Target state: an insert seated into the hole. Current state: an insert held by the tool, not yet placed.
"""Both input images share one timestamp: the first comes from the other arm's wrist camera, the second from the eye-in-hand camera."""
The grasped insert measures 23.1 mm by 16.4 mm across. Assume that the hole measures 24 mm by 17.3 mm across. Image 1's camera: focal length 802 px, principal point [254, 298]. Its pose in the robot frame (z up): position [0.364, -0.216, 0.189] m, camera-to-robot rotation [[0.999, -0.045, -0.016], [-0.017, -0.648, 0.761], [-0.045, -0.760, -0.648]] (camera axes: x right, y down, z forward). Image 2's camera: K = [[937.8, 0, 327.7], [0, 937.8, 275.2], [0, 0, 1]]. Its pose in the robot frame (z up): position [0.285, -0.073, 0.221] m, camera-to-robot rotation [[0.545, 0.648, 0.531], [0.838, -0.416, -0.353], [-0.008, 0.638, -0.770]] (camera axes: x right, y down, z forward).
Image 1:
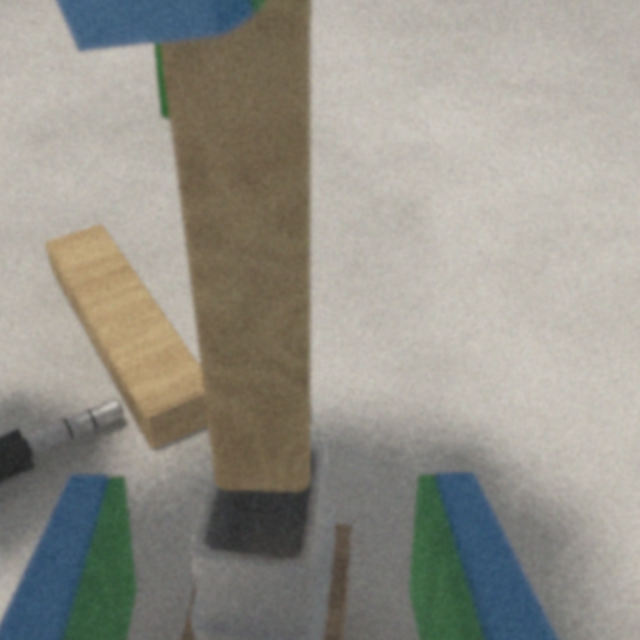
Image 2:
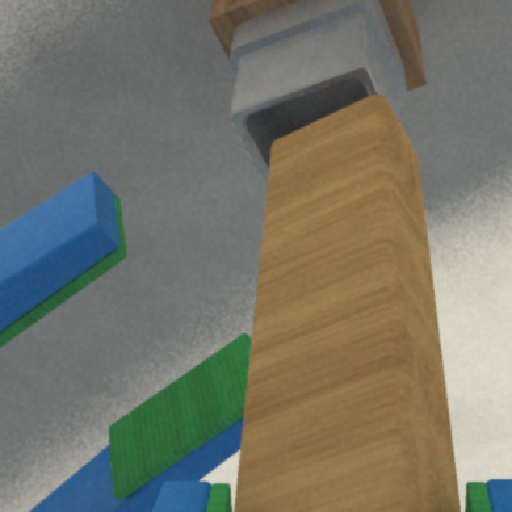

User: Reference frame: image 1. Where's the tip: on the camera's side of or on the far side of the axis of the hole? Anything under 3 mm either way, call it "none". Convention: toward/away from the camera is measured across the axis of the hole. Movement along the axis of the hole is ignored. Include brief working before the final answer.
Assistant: Image 1: tip at [265, 441], hole at [262, 494]
Image 2: tip at [344, 149], hole at [317, 136]
Let g be the gap along the axis, d the offset away from image 1's camera, and s the offset to the right in image 1
s ≈ 1.1 mm
In image 1 it looks 9.3 mm out along the axis: 0.59 g + 0.81 d = 9.3
In image 2 it looks 2.2 mm out along the axis: 0.52 g - 0.51 d + 0.69 s = 2.2
Solving: g = 8.2 mm, d = 5.5 mm
So: Far side
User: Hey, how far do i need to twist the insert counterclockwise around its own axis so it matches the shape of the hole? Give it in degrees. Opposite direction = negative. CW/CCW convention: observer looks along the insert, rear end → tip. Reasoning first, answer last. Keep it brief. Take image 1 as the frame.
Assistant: Across its tip, its midline runs from [226, 440] to [303, 442]
Matched to the hole, that would run from [227, 437] to [303, 445]
So it's rolled about 6° counterclockwise
So: -6
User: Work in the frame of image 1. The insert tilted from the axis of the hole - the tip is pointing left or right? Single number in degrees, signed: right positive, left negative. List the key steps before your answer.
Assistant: Tip at [265, 441]
50 mm back along its center line: [252, 215]
If it were straight, that would be at [252, 215]
The difference has a component of 0.0 px right
At about 7.03 px/mm, that's 0.0 / 7.03 = 0.0 mm
Its rear end leans asin(0.0 / 50) = 0° that way
So: 0
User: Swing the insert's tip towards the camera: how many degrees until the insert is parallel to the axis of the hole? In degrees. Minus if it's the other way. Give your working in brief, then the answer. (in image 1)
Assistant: Tip at [265, 441]
50 mm back along its center line: [252, 215]
If it were straight, that would be at [252, 215]
The difference has a component of 0.0 px towards the camera
At about 4.01 px/mm, that's 0.0 / 4.01 = 0.0 mm
Its rear end leans asin(0.0 / 50) = 0° that way
So: 0
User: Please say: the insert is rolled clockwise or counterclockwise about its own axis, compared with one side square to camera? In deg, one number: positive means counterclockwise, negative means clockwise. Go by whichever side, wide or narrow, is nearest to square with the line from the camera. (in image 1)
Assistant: -6
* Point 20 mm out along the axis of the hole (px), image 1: [257, 422]
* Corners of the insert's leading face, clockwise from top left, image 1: [231, 398], [304, 400], [302, 489], [221, 487]
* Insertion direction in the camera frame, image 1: [0.04, 0.76, 0.65]
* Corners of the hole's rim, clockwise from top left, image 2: [241, 119], [359, 77], [391, 152], [278, 190]
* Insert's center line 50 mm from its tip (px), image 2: [346, 337]
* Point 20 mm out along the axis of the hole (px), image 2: [315, 196]
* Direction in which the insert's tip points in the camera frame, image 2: [0.01, -0.64, 0.77]
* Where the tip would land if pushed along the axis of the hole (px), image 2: [344, 126]
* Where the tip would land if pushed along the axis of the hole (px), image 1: [266, 469]
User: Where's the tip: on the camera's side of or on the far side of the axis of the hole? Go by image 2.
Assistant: Camera's side
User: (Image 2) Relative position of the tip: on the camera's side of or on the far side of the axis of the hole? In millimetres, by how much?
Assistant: Camera's side, 2.2 mm
